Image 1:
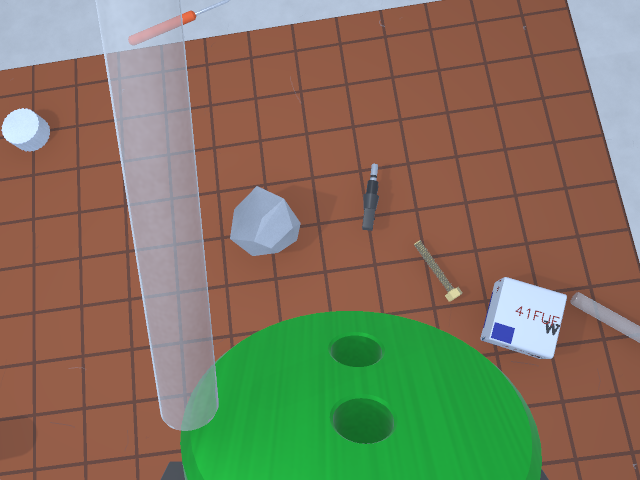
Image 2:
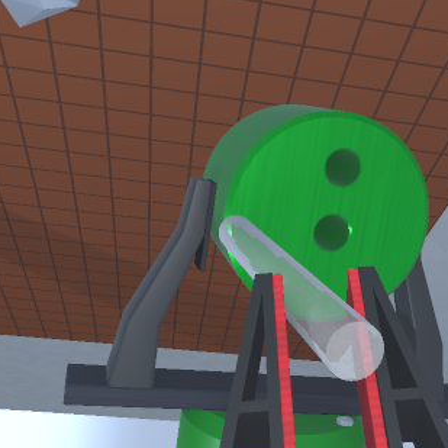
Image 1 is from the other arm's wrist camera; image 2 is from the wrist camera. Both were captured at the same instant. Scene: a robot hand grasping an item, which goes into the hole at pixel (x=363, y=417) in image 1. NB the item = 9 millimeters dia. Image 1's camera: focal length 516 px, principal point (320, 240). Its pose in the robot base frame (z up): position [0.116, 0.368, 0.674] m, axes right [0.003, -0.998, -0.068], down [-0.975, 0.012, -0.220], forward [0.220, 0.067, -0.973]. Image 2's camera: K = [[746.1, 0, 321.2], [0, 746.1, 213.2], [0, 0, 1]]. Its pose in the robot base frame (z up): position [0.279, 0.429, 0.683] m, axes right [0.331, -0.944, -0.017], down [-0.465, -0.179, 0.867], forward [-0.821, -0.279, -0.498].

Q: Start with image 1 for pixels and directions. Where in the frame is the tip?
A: (190, 411)
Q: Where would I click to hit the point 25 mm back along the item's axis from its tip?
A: (173, 274)
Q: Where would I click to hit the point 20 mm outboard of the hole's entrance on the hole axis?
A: (368, 316)
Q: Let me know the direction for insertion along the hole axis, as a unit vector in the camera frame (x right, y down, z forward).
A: [0.00, 0.90, 0.43]
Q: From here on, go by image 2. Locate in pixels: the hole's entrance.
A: (332, 233)
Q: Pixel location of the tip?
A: (235, 231)
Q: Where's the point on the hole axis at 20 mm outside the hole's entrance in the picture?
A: (356, 249)
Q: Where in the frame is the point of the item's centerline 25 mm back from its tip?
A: (255, 251)
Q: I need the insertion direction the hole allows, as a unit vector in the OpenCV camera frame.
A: [-0.29, -0.18, 0.94]
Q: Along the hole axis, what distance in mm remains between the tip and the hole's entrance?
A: 3.2 mm
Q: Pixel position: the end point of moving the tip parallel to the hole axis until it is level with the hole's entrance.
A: (233, 229)
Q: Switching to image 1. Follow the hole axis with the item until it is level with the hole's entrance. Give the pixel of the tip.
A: (192, 426)
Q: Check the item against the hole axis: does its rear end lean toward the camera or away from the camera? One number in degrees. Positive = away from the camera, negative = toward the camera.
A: +1
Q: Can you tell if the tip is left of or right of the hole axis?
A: Left
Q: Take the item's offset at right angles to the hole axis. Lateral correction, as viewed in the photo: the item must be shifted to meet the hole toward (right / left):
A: Right
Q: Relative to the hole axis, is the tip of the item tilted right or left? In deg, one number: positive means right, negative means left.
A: -1
